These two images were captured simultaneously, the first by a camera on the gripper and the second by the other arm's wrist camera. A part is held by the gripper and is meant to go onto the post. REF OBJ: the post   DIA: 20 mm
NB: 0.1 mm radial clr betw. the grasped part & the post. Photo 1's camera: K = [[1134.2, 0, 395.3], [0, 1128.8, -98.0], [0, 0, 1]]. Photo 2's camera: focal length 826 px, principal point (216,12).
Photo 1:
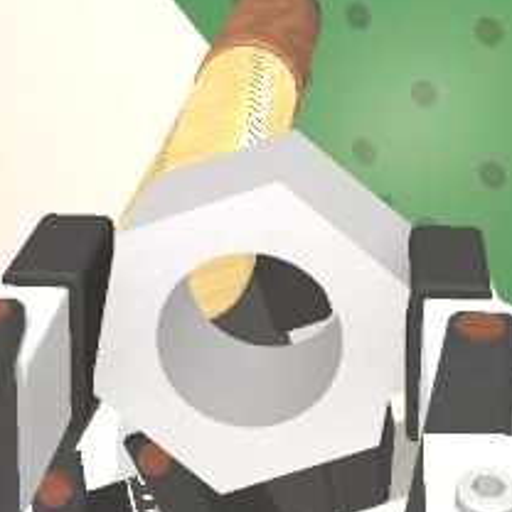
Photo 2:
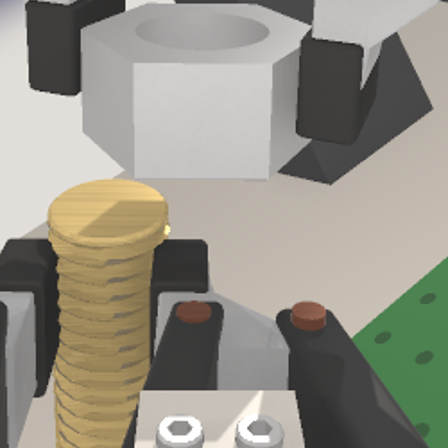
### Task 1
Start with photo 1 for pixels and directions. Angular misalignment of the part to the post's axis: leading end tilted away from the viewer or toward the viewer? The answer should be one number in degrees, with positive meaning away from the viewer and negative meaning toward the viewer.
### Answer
1

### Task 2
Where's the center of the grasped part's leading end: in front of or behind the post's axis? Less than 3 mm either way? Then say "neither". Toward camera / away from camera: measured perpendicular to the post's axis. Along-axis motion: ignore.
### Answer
in front

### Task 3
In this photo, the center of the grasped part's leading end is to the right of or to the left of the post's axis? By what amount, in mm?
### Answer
11 mm right

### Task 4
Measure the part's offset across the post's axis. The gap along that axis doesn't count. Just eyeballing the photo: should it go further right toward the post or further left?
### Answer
It should go further left.

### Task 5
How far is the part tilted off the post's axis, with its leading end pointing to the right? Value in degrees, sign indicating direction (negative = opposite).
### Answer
1
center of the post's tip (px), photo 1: (179,261)
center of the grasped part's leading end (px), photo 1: (269,269)
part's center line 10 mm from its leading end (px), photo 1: (258,309)
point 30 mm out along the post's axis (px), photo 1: (126,393)
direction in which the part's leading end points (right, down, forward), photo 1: [0.02, -0.13, 0.99]
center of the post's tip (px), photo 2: (108,206)
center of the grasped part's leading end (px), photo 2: (201,134)
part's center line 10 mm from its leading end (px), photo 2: (201,73)
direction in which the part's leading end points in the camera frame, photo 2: [-0.02, 0.97, 0.26]
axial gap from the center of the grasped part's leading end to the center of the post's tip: 12 mm
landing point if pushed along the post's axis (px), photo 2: (200,205)
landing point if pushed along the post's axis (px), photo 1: (280,224)

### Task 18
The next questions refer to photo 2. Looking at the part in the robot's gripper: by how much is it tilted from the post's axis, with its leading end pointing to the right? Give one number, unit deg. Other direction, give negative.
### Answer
0

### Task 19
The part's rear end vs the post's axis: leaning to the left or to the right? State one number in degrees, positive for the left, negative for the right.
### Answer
0
